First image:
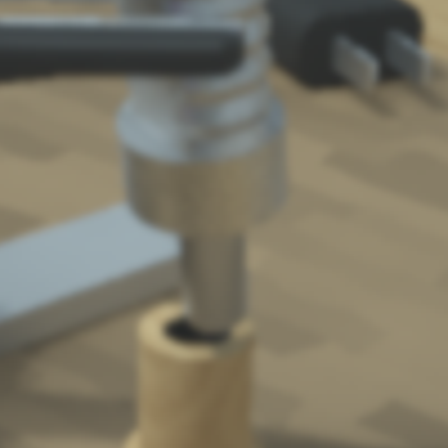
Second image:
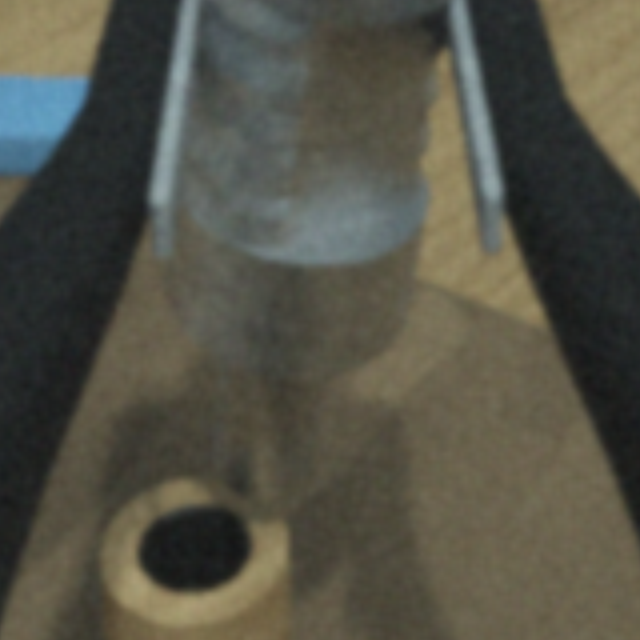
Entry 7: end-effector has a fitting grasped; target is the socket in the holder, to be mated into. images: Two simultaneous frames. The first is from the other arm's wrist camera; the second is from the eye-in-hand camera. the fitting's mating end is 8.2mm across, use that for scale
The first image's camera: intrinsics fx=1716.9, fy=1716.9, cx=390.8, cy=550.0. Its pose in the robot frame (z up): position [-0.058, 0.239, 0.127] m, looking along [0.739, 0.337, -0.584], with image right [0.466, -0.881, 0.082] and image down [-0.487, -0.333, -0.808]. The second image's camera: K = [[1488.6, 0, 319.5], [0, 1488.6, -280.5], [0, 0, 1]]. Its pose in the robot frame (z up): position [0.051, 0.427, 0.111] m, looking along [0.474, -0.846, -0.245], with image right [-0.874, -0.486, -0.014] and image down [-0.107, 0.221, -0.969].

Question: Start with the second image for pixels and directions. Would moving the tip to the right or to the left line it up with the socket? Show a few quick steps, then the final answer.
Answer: Tip at (261,463), socket at (195,547)
Gap along the axis ≈ 5.3 mm
Pushed straight in, it lands at (262,518)
Its miss has a component of 69.0 px to the right
Scale that way ≈ 12.41 px/mm
Offset = 69.0 / 12.41 = 5.6 mm
Answer: Left
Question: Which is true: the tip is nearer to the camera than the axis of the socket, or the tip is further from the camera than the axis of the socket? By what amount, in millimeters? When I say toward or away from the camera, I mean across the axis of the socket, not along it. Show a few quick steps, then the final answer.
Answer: The second image: tip at (261,463), socket at (195,547)
The first image: tip at (217,314), socket at (197,330)
Let g be the gap along the axis, d the offset away from the second image's camera, and s the offset to the right in the second image
s ≈ 5.6 mm
In the second image it looks 5.4 mm out along the axis: 0.73 g + 0.68 d - 0.02 s = 5.4
In the first image it looks 2.5 mm across the axis (right is positive): 1.0 d + 0.02 s = 2.5
Solving: g = 5.3 mm, d = 2.4 mm
Answer: Further, 2.4 mm
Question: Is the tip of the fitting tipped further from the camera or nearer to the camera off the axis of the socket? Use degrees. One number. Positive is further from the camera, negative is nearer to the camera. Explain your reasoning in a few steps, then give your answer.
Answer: Tip at (261,463)
30 mm back along its center line: (306,150)
If it were straight, that would be at (251,129)
The difference has a component of 19.6 px nearer to the camera
At about 6.9 px/mm, that's 19.6 / 6.9 = 2.8 mm
Its top leans asin(2.8 / 30) = 5° that way, so its tip points further from the camera
Answer: 5
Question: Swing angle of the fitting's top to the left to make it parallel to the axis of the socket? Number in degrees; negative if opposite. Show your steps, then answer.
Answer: Tip at (261,463)
30 mm back along its center line: (306,150)
If it were straight, that would be at (251,129)
The difference has a component of 51.8 px to the right
At about 13.3 px/mm, that's 51.8 / 13.3 = 3.9 mm
Its top leans asin(3.9 / 30) = 7° that way, so its tip points to the left
Answer: 7
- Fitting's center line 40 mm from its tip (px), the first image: (192,16)
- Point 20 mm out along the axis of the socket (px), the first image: (199,186)
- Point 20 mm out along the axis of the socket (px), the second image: (185,329)
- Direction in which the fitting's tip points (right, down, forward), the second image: [-0.12, 0.94, 0.32]
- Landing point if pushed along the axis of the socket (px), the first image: (216,352)
